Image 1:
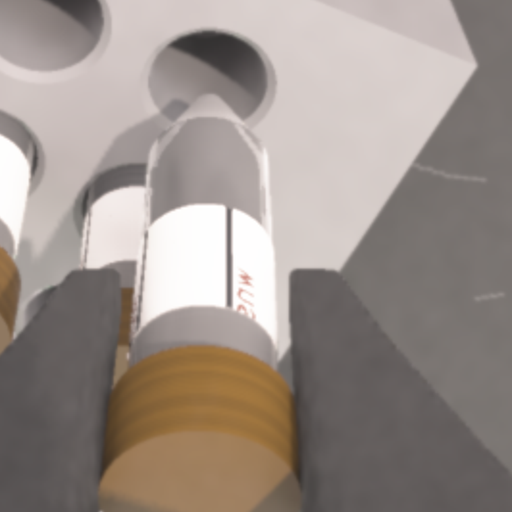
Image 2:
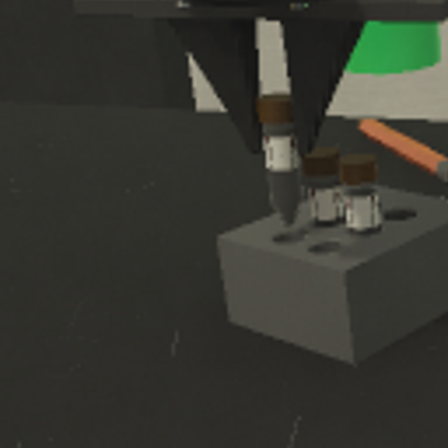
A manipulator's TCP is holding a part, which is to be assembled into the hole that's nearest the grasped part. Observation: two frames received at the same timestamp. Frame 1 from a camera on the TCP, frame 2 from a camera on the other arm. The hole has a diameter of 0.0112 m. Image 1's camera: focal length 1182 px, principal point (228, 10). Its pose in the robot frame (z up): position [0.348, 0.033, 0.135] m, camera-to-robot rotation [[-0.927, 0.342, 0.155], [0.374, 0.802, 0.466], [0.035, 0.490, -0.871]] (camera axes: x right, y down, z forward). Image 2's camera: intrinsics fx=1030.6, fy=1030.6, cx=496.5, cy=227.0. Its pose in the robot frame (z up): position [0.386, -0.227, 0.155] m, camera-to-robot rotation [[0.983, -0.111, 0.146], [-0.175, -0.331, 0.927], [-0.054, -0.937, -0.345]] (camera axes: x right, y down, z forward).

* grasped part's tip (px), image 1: (209, 105)
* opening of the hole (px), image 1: (208, 86)
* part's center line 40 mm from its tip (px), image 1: (200, 470)
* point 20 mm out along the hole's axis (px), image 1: (213, 225)
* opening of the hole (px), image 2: (290, 236)
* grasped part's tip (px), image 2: (289, 227)
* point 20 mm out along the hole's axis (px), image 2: (282, 176)
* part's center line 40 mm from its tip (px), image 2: (277, 104)
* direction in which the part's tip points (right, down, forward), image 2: [0.02, 0.94, 0.35]
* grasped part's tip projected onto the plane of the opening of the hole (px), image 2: (290, 236)
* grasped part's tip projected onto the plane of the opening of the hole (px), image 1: (209, 86)
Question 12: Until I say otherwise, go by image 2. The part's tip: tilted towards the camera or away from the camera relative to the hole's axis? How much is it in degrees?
away, 1 degree
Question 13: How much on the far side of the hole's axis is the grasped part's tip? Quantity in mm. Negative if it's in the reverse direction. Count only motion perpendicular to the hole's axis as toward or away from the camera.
0.0
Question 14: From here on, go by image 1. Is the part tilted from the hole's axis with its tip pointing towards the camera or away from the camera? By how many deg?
0 degrees
